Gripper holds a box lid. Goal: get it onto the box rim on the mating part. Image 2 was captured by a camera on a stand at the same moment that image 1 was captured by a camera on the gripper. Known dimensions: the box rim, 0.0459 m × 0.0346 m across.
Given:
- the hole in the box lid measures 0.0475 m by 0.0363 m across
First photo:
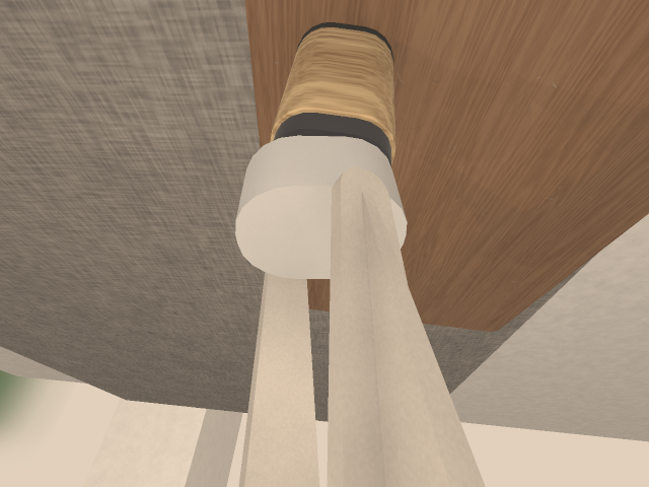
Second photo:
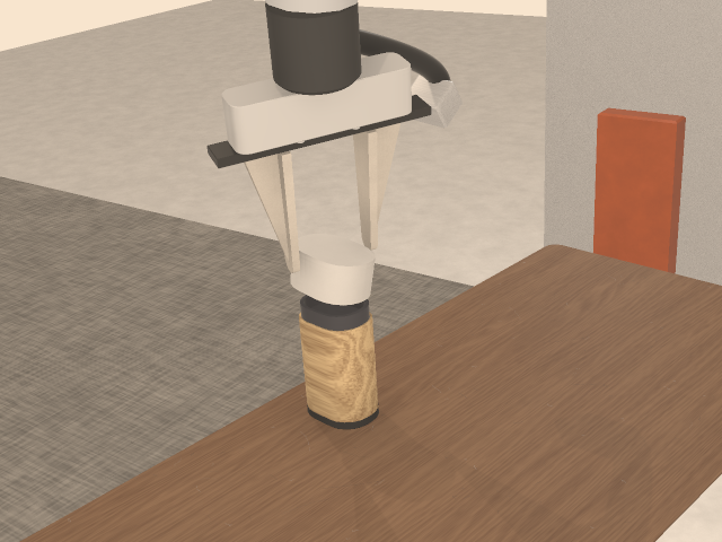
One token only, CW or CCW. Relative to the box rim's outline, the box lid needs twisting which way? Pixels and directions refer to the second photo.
CW
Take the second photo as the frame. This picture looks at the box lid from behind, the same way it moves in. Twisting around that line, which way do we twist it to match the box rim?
Clockwise.
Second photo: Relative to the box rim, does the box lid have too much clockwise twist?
No.
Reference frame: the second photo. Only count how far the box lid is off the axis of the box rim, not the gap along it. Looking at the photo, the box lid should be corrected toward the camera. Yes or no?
Yes
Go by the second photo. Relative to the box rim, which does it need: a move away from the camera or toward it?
toward
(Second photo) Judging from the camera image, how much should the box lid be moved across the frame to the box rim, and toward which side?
2.0 mm toward the right
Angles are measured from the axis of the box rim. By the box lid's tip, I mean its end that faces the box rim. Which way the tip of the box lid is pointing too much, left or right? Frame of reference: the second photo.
It points too much to the left.
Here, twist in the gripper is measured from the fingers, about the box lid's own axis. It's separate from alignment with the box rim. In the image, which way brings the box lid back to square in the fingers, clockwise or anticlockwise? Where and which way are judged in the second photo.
clockwise
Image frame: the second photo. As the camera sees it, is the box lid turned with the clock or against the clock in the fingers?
against
